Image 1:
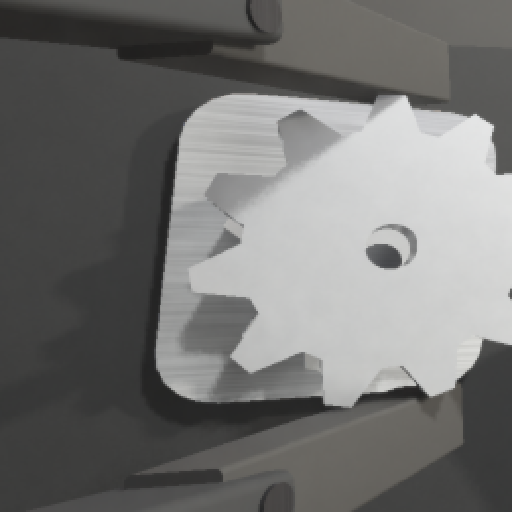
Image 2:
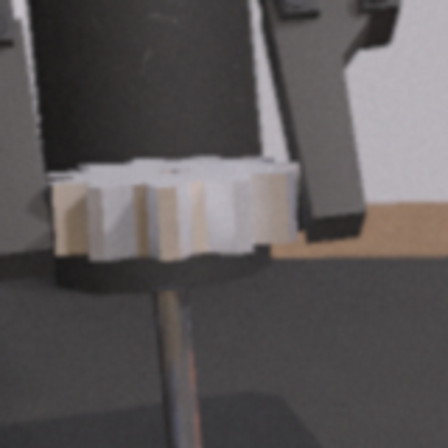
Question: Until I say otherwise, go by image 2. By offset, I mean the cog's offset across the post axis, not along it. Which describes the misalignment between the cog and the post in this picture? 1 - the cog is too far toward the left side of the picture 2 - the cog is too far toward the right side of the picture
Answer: 2
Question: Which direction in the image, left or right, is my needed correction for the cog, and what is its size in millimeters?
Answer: Left, 1.9 mm
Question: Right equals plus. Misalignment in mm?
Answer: 1.9 mm
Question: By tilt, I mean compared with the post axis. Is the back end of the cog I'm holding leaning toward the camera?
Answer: No.
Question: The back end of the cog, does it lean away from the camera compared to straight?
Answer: Yes
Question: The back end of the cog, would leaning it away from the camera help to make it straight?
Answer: No
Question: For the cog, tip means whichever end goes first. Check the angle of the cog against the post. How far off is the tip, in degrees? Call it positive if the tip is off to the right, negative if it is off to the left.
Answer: -2°
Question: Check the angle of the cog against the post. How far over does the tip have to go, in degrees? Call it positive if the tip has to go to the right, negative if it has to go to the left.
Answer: +2°
